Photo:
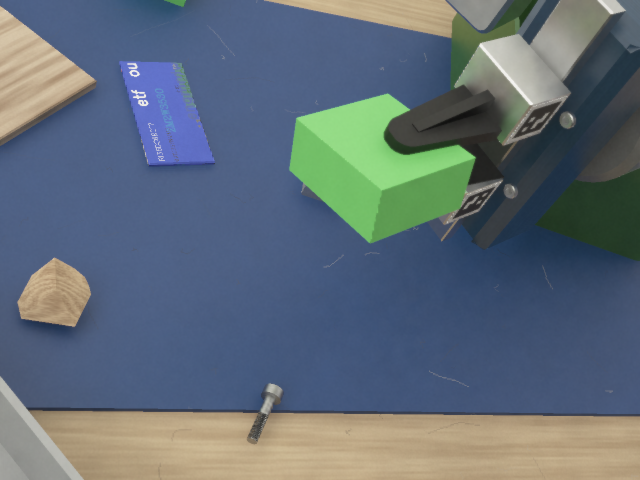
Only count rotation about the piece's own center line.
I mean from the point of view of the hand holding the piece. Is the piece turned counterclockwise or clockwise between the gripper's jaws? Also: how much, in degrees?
Clockwise, 18 degrees
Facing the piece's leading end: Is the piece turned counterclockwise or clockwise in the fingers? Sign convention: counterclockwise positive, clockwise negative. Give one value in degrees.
18
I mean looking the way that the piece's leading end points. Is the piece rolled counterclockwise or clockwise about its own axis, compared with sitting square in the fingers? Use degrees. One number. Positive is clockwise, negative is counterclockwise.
18
